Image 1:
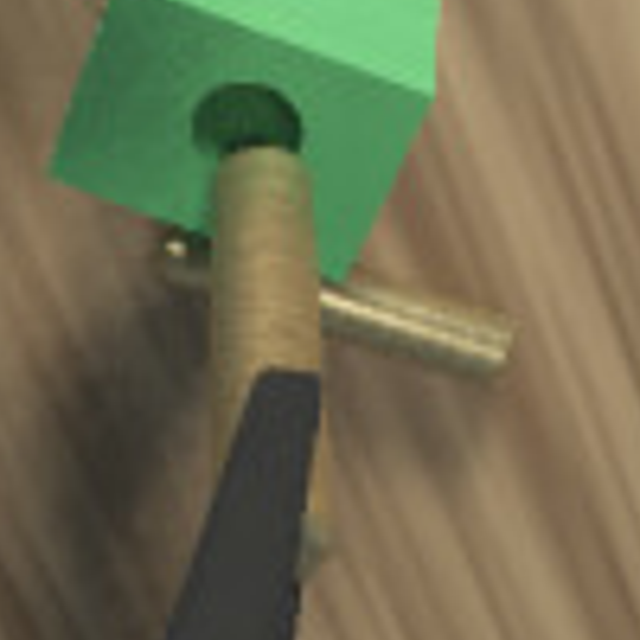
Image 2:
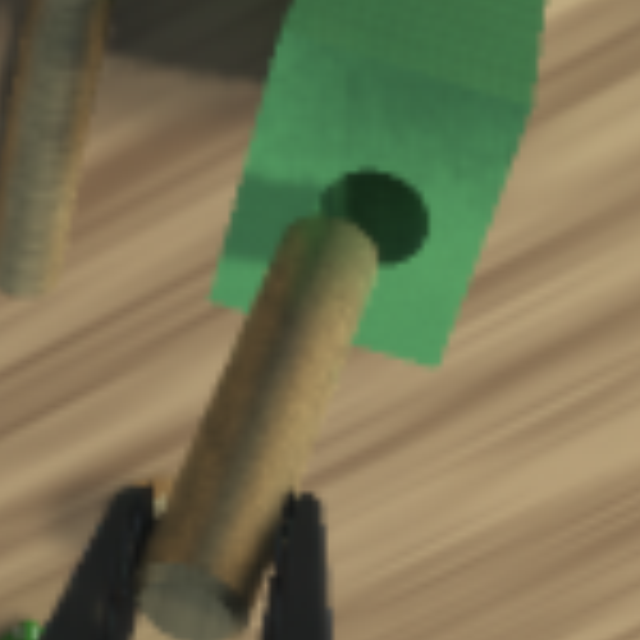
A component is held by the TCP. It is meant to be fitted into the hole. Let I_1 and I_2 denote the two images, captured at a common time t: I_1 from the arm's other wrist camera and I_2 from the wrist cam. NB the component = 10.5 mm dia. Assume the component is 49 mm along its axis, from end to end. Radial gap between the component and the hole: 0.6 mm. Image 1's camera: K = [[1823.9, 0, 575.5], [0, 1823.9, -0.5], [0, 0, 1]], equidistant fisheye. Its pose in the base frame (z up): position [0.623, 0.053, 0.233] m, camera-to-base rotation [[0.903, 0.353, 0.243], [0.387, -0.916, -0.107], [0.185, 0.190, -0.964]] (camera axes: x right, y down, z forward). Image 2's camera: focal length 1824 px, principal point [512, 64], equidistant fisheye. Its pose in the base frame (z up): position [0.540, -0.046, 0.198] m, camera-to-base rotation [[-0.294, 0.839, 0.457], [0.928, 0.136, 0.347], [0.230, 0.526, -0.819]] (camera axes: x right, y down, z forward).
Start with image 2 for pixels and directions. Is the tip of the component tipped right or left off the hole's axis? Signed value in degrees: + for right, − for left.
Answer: 4

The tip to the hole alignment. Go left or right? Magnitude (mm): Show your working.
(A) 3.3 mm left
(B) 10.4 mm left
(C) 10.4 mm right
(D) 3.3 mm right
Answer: Tip at [331, 249], hole at [373, 219]
Gap along the axis ≈ 2.7 mm
Pushed straight in, it lands at [335, 234]
Its miss has a component of 32.2 px left
Scale that way ≈ 9.7 px/mm
Offset = 32.2 / 9.7 = 3.3 mm
=> D

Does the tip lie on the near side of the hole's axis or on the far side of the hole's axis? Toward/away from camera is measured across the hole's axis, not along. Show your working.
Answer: Image 2: tip at [331, 249], hole at [373, 219]
Image 1: tip at [262, 179], hole at [246, 131]
Let g be the gap along the axis, d the offset away from image 2's camera, and s the offset to the right in image 2
s ≈ -3.3 mm
In image 2 it looks 4.0 mm out along the axis: 0.55 g + 0.84 d + 0.01 s = 4.0
In image 1 it looks 2.5 mm across the axis (right is positive): 0.99 d + 0.16 s = 2.5
Solving: g = 2.7 mm, d = 3.1 mm
=> far side

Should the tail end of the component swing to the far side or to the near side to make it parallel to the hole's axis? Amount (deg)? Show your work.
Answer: If it were straight, the component would be seen about 35° from end-on
It's seen about 42° from end-on
Its tail end leans 42 - 35 = 7° to the far side, so its tip points to the near side
=> 7° to the near side

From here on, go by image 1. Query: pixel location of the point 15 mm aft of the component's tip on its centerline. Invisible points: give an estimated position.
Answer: [264, 279]

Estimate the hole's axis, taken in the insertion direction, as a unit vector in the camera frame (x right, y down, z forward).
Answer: [-0.06, -0.47, 0.88]

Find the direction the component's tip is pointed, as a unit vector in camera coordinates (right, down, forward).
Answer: [-0.14, -0.56, 0.81]

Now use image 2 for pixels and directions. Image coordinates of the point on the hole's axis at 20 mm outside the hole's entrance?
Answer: [344, 332]

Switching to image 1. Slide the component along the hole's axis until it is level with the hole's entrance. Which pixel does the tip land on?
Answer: [264, 165]

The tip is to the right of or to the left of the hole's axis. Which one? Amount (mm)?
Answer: 2.5 mm right

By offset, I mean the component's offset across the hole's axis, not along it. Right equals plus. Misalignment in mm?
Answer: 2.5 mm
